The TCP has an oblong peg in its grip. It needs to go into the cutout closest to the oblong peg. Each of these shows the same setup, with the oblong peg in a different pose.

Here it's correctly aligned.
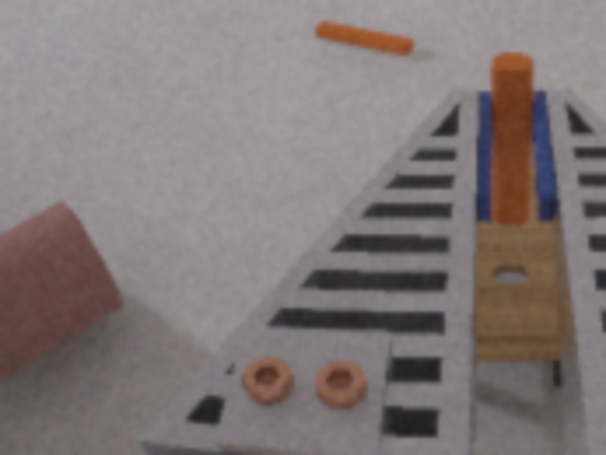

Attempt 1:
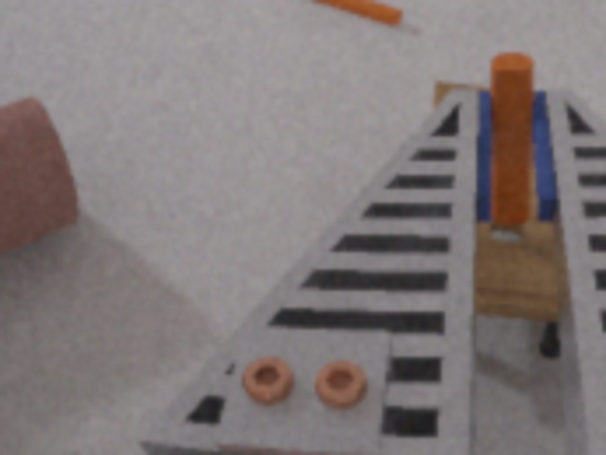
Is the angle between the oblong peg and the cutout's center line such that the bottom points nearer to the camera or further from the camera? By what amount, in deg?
further, 4.7°
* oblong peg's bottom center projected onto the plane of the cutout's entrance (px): (507, 230)

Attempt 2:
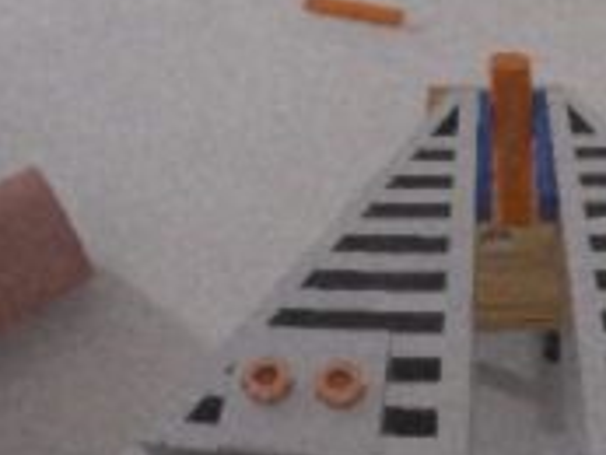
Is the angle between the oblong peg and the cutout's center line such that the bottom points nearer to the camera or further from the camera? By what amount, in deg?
nearer, 1.0°
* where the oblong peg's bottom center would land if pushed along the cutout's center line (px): (516, 234)

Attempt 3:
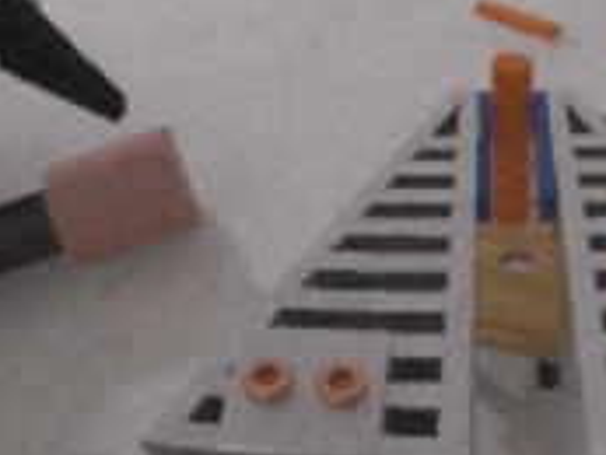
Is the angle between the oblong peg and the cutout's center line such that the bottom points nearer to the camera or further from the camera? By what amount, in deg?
further, 1.4°
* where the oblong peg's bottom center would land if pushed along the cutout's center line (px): (516, 261)
